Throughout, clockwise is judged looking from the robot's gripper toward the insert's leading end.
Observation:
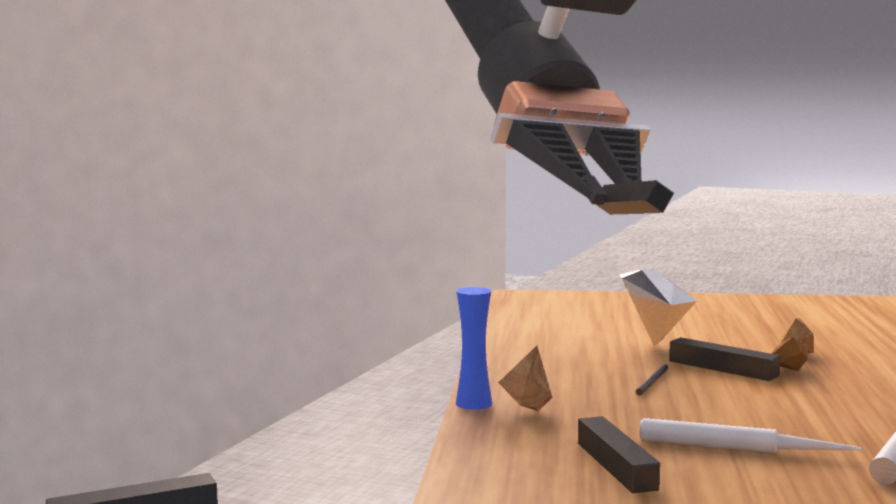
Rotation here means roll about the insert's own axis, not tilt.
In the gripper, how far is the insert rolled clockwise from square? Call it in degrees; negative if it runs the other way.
-29.5
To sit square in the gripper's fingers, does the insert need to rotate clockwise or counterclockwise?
Clockwise
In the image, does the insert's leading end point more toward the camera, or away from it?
Toward
